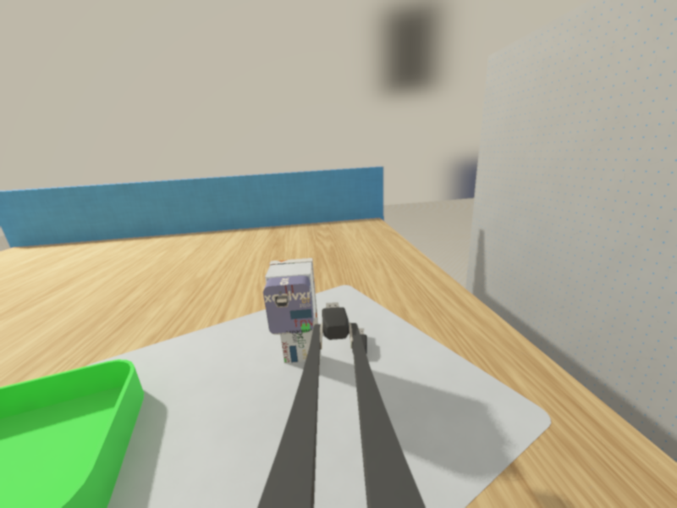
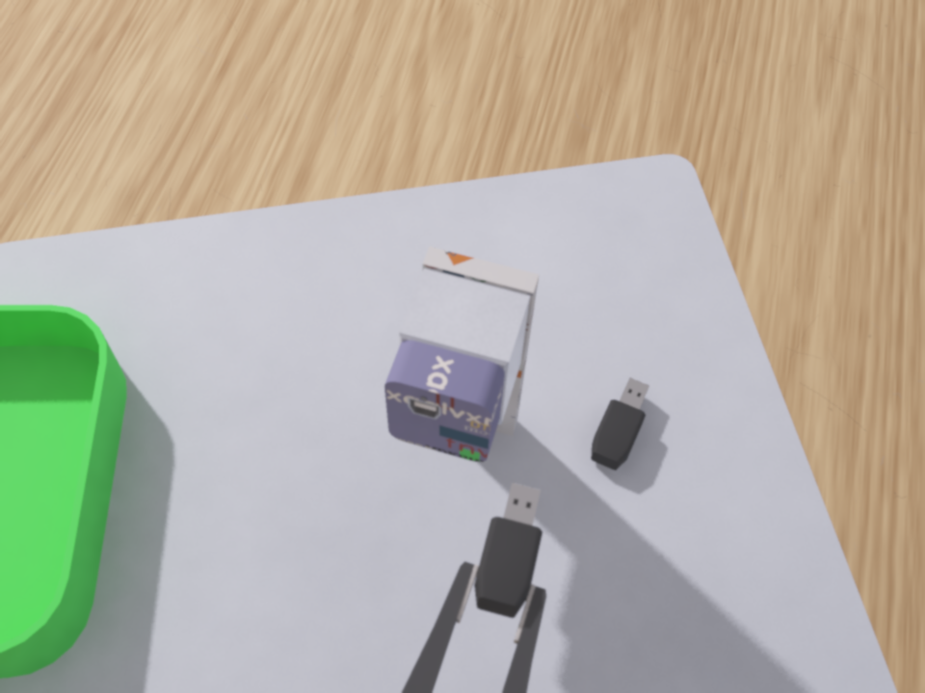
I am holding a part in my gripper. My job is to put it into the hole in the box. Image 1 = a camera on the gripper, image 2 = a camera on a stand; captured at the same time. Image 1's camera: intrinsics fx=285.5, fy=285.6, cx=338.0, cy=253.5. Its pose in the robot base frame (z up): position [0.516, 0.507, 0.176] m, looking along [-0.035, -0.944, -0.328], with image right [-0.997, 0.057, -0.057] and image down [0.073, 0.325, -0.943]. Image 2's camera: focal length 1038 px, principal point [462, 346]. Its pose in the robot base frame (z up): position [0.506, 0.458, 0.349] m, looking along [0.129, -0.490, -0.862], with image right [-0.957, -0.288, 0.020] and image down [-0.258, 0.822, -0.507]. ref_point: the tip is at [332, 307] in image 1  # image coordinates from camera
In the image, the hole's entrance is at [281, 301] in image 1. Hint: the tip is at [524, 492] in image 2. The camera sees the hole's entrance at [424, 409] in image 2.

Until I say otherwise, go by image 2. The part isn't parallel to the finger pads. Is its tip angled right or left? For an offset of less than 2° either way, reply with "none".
Left
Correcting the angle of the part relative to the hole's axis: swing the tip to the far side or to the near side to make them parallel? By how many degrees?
Near side, 8°
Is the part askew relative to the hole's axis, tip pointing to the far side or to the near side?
Far side
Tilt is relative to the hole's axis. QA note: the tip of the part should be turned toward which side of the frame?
Right
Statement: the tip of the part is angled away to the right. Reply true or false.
false
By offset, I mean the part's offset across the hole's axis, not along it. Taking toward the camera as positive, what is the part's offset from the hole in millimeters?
4.9 mm
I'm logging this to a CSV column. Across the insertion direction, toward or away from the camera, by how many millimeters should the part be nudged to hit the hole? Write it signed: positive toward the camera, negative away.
-4.9
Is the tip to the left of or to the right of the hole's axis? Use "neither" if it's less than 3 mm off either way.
Right
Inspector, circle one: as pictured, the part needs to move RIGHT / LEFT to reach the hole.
Left
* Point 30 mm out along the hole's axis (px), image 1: [275, 325]
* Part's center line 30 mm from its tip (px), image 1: [336, 328]
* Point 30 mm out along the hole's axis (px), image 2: [390, 502]
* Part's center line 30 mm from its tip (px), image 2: [500, 590]
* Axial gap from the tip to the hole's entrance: 16.8 mm
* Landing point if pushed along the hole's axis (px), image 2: [540, 439]
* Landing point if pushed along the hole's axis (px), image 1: [331, 295]
